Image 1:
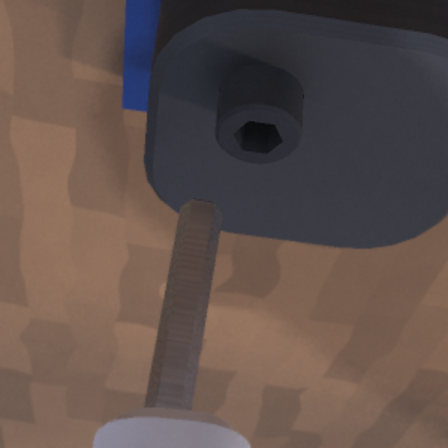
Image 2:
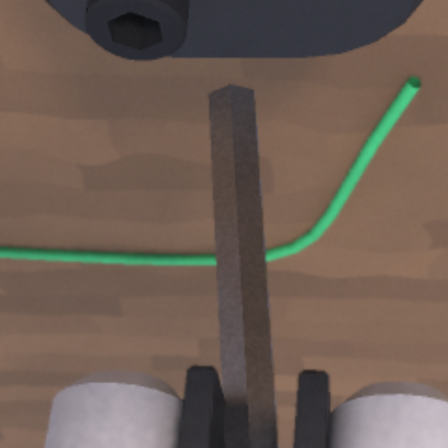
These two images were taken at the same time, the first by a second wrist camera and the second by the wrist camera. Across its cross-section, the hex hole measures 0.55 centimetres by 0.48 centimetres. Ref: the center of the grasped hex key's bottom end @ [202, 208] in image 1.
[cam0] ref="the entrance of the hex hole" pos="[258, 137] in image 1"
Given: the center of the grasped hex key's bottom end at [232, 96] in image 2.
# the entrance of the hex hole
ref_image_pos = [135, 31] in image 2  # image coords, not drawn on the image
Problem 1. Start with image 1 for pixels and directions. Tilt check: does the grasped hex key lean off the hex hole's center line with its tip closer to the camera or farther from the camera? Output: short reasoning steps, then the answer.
If it were straight, the grasped hex key would be seen about 53° from end-on
It's seen about 59° from end-on
Its tail end leans 59 - 53 = 6° farther from the camera, so its tip points closer to the camera
Answer: closer
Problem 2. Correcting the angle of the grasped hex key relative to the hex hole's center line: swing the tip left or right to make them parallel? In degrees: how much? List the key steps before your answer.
Tip at [202, 208]
20 mm back along its center line: [174, 369]
If it were straight, that would be at [185, 363]
The difference has a component of 11.3 px left
At about 9.51 px/mm, that's 11.3 / 9.51 = 1.2 mm
Its tail end leans asin(1.2 / 20) = 3° that way, so its tip points right
Answer: 3° left
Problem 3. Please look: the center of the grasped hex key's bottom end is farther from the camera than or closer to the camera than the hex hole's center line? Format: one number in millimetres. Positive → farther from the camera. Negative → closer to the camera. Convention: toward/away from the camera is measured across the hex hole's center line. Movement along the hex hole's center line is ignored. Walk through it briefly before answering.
Image 1: tip at [202, 208], hex hole at [258, 137]
Image 2: tip at [232, 96], hex hole at [135, 31]
Let g be the gap along the axis, d the offset away from image 1's camera, and s the offset to the right in image 1
s ≈ -5.5 mm
In image 1 it looks 8.3 mm out along the axis: 0.75 g + 0.66 d + 0.02 s = 8.3
In image 2 it looks 9.7 mm across the axis (right is positive): 0.95 d - 0.31 s = 9.7
Solving: g = 3.8 mm, d = 8.4 mm
Answer: +8.4
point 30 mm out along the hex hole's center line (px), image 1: [239, 387]
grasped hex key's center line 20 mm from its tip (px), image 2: [243, 288]
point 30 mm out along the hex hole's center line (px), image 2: [99, 324]
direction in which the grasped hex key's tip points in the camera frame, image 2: [-0.09, -0.90, 0.42]
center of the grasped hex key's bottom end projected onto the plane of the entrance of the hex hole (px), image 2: [234, 64]
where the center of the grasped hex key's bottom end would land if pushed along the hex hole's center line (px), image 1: [204, 181]
